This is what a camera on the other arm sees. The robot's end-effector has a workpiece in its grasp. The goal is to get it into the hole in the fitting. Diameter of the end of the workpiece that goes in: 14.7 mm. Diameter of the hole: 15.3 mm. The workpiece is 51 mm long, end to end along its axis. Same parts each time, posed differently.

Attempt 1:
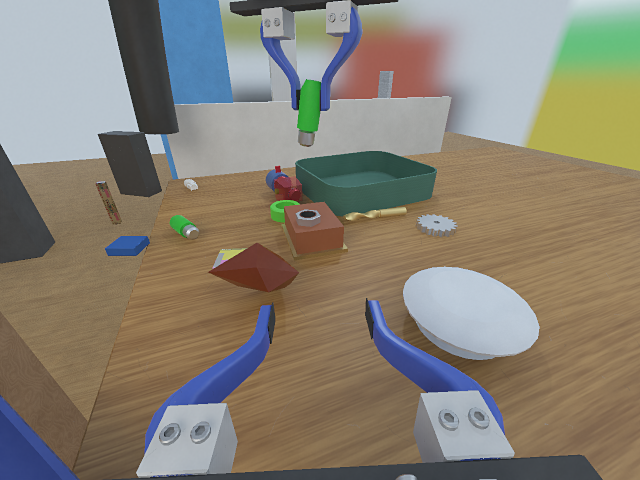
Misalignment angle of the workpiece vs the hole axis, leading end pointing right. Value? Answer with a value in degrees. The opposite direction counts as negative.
-9
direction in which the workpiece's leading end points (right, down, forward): [-0.15, 0.83, 0.54]

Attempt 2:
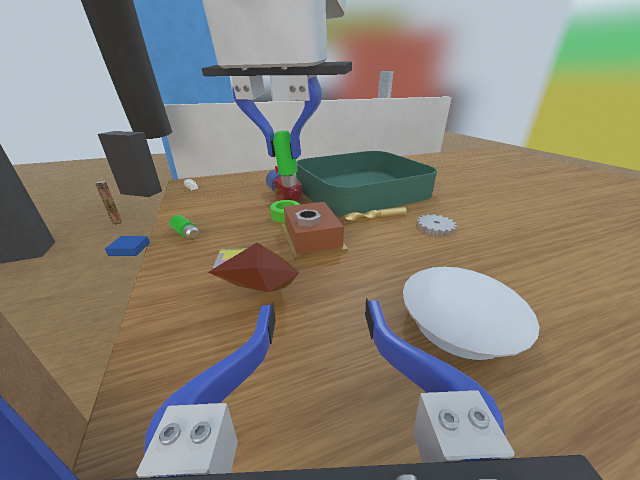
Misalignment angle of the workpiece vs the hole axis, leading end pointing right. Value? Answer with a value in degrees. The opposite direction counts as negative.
5
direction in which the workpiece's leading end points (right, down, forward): [0.09, 0.85, 0.52]
